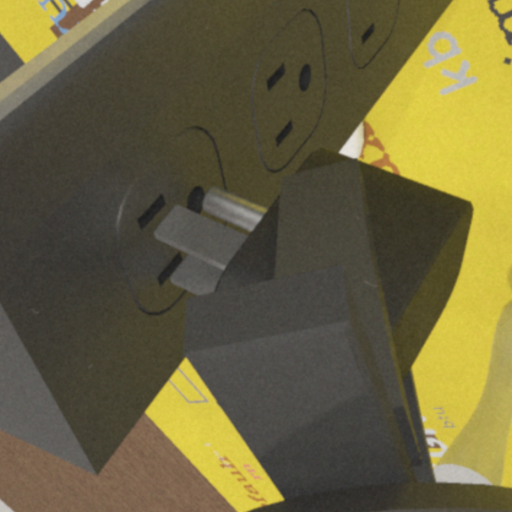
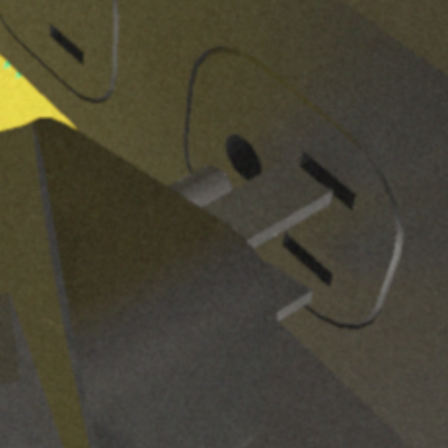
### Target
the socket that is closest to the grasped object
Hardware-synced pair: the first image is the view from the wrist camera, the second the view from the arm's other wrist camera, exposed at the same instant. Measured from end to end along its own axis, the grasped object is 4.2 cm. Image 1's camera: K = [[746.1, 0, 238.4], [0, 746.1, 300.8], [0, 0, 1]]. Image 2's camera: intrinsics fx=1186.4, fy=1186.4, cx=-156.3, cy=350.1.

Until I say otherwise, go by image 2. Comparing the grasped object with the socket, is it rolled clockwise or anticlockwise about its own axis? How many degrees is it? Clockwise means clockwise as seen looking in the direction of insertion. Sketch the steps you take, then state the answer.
Across its leading end, its midline runs from (203, 174) to (323, 246)
Matched to the socket, that would run from (204, 164) to (320, 256)
So it's rolled about 9° anticlockwise
Final answer: anticlockwise, 9 degrees
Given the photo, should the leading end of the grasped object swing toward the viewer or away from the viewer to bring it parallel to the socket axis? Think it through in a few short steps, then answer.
If it were straight, the grasped object would be seen about 61° from end-on
It's seen about 52° from end-on
Its back end leans 61 - 52 = 9° toward the viewer, so its leading end points away from the viewer
Final answer: toward
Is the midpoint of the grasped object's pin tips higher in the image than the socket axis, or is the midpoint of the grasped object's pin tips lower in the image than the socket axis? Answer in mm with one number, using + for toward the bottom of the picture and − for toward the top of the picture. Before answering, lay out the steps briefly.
Leading end at (260, 208), socket at (281, 191)
Gap along the axis ≈ 2.7 mm
Pushed straight in, it lands at (280, 196)
Its miss has a component of 4.2 px toward the bottom of the picture
Scale that way ≈ 9.61 px/mm
Offset = 4.2 / 9.61 = 0.4 mm
Final answer: 0.4
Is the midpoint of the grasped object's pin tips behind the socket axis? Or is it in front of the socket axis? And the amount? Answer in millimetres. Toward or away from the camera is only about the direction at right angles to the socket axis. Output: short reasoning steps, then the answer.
Image 2: leading end at (260, 208), socket at (281, 191)
Image 1: leading end at (189, 222), socket at (177, 222)
Let g be the gap along the axis, d the offset away from image 2's camera, and s the offset downward in image 2
s ≈ 0.4 mm
In image 2 it looks 2.6 mm out along the axis: 0.87 g + 0.5 d = 2.6
In image 1 it looks -0.5 mm across the axis (down is positive): -0.95 d + 0.3 s = -0.5
Solving: g = 2.6 mm, d = 0.7 mm
Final answer: behind, 0.7 mm
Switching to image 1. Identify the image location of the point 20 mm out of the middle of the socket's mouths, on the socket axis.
(280, 248)
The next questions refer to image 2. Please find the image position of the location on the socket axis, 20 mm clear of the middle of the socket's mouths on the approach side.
(125, 285)
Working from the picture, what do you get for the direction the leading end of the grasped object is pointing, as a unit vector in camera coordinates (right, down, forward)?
[0.83, -0.45, 0.32]
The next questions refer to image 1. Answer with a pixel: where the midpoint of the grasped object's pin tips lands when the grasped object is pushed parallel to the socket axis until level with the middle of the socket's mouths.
(176, 219)
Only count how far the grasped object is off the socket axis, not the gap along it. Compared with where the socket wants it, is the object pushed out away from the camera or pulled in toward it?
Pulled in
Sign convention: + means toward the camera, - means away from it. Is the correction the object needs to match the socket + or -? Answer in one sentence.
The correction is -.
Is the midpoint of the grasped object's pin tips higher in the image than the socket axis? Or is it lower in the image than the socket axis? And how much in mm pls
higher, 0.5 mm
